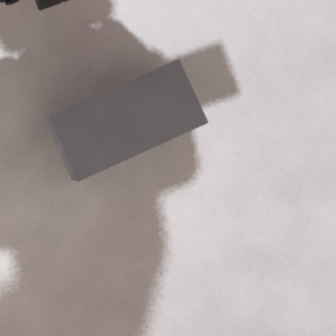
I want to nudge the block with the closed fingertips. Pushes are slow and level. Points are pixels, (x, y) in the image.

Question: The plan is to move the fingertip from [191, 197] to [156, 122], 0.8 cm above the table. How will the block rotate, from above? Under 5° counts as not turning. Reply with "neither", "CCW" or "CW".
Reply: CCW
